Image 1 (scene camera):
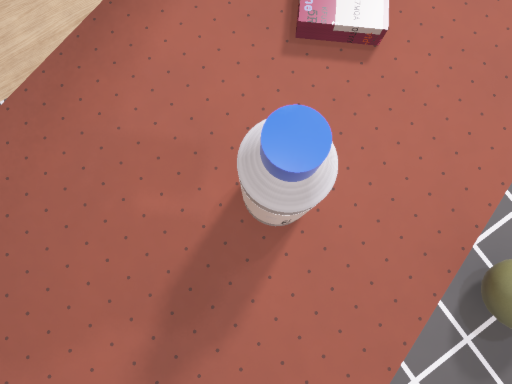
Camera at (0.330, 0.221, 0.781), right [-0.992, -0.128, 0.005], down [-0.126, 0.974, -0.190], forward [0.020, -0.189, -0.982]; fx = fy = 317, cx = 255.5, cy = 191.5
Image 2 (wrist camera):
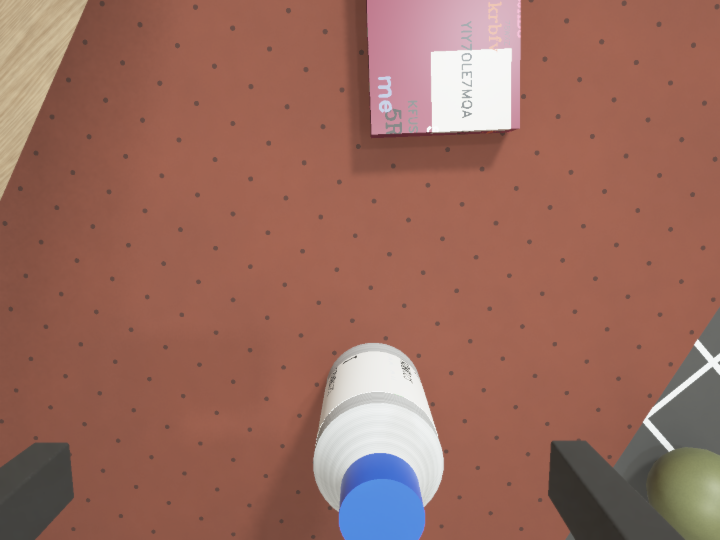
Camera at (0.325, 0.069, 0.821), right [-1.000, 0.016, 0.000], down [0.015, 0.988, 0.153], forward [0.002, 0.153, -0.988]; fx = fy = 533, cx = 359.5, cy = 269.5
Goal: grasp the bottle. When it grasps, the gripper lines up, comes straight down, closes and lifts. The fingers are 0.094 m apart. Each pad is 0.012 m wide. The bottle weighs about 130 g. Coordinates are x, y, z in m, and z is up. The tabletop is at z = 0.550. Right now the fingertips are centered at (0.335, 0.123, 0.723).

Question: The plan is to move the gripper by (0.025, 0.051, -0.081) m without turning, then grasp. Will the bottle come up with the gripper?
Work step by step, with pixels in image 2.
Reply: Open fingertips: (135, 486) and (395, 485)
Their height above the table: 0.092 m
Way in: a finger hits the bottle at (400, 503).
Answer: No
